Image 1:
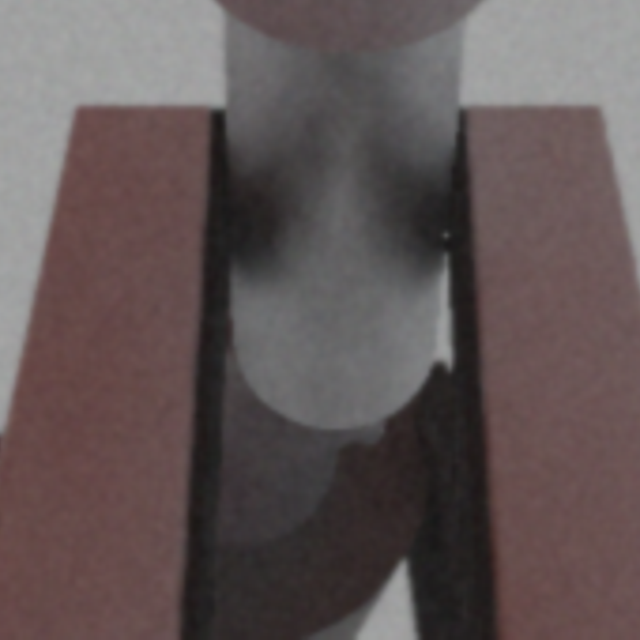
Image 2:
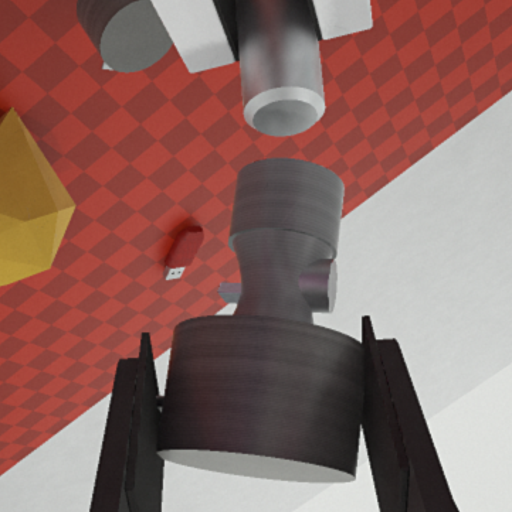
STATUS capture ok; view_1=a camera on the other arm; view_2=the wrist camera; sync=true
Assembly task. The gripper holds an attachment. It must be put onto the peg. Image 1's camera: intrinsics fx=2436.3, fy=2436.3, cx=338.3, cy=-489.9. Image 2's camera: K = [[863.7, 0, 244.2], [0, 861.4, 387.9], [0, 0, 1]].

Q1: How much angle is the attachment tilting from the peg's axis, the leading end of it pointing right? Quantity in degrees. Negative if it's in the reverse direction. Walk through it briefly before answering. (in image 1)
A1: Leading end at (308,258)
30 mm back along its center line: (224,454)
If it were straight, that would be at (306,462)
The difference has a component of 82.1 px left
At about 13.6 px/mm, that's 82.1 / 13.6 = 6.0 mm
Its tail end leans asin(6.0 / 30) = 12° that way, so its leading end points right
Final answer: +12
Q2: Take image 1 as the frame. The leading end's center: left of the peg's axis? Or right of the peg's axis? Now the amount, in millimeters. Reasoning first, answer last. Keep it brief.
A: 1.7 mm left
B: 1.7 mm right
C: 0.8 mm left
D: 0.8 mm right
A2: Leading end at (308,258), peg at (335,340)
Gap along the axis ≈ 5.9 mm
Pushed straight on, it lands at (309,211)
Its miss has a component of 28.2 px left
Scale that way ≈ 16.12 px/mm
Offset = 28.2 / 16.12 = 1.7 mm
Final answer: A
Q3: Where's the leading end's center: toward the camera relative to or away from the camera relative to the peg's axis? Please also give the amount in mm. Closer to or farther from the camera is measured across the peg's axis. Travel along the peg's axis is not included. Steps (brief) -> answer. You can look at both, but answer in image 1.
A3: Image 1: leading end at (308,258), peg at (335,340)
Image 2: leading end at (290,182), peg at (285,118)
Let g be the gap along the axis, d the offset away from image 1's camera, and s the offset to the right in image 1
s ≈ -1.8 mm
In image 1 it looks -5.0 mm out along the axis: 0.45 g - 0.89 d - 0.01 s = -5.0
In image 2 it looks 9.7 mm out along the axis: 0.84 g + 0.53 d - 0.1 s = 9.7
Solving: g = 5.9 mm, d = 8.6 mm
Final answer: Away, 8.6 mm
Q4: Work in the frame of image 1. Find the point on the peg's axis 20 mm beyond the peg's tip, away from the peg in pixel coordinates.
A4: (330,484)
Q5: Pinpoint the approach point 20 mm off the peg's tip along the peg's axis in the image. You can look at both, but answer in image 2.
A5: (295,240)
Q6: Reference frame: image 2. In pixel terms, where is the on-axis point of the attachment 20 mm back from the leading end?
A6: (275,302)
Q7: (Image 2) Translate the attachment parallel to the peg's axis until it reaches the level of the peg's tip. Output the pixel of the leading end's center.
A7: (287,149)
